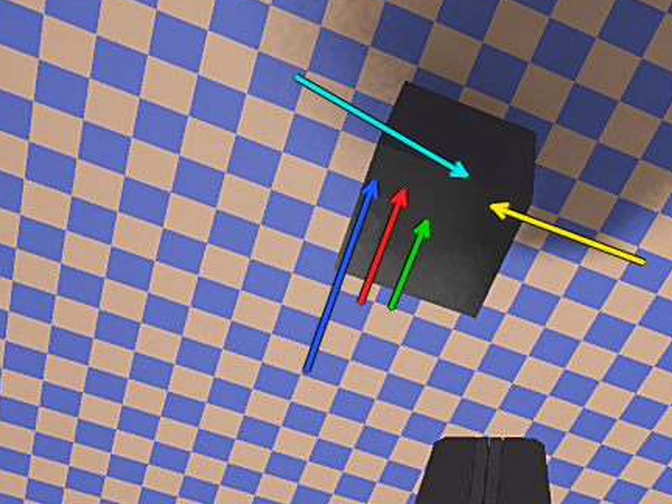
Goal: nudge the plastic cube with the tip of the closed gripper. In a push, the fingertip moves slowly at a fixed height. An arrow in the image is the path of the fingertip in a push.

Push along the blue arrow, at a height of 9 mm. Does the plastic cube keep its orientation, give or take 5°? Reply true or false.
false
